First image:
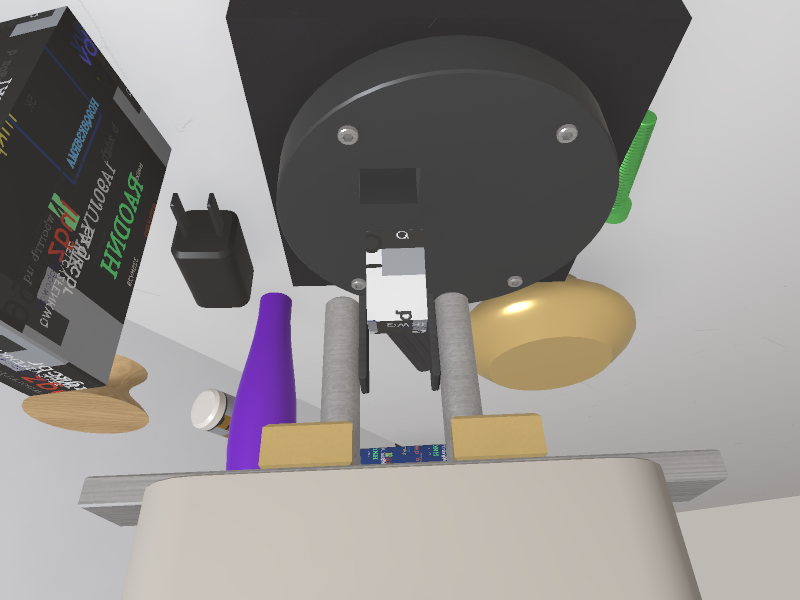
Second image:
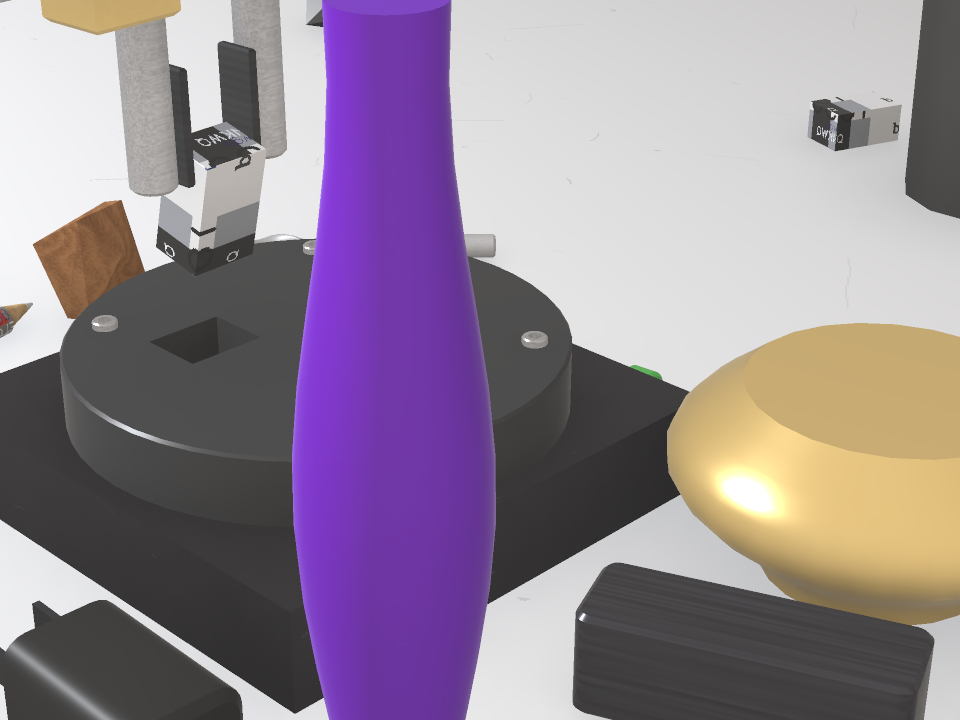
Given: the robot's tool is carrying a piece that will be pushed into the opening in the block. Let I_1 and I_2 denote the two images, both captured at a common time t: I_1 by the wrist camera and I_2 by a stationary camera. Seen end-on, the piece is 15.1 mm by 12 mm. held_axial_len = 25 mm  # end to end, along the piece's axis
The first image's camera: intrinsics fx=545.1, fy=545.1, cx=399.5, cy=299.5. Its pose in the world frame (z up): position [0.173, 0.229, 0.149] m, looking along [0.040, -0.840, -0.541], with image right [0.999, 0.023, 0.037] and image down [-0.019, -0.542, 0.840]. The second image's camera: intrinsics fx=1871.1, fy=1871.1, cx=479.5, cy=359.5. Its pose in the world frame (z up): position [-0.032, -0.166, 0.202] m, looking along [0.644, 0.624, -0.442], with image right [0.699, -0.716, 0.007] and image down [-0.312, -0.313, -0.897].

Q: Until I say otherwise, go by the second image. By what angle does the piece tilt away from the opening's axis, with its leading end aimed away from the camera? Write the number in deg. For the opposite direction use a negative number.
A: 11
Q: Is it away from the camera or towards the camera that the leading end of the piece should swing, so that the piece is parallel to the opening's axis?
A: Towards
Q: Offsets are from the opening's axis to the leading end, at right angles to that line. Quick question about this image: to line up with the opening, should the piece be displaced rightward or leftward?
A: It should be displaced leftward.
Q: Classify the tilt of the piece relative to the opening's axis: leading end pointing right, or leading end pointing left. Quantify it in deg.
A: Left, 8°
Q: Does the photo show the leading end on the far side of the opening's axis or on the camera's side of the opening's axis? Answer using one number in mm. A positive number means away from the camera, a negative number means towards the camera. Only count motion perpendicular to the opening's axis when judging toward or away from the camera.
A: 0.3
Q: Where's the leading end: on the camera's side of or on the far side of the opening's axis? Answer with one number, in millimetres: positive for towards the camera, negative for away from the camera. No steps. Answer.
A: -0.3
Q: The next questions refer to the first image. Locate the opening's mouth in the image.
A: [389, 186]
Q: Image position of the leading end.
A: [394, 239]
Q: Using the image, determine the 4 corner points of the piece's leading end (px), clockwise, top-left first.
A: [365, 230], [423, 228], [421, 247], [368, 249]
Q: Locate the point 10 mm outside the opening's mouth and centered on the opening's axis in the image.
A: [390, 212]
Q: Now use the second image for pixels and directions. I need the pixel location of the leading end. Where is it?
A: [204, 251]
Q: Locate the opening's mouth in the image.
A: [205, 339]
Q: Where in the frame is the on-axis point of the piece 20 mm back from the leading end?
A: [214, 165]
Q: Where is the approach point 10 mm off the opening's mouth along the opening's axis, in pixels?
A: [202, 294]
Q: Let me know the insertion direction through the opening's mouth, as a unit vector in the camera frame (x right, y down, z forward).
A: [-0.01, 0.90, 0.44]
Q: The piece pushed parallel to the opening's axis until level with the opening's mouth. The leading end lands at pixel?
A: [210, 338]
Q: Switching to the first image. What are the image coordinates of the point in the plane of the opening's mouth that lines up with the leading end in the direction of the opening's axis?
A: [392, 187]
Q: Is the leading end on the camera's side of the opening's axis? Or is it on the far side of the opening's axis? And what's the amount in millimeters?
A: Far side, 0.4 mm
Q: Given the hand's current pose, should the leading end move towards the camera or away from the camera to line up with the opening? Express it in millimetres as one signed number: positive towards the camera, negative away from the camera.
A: 0.4
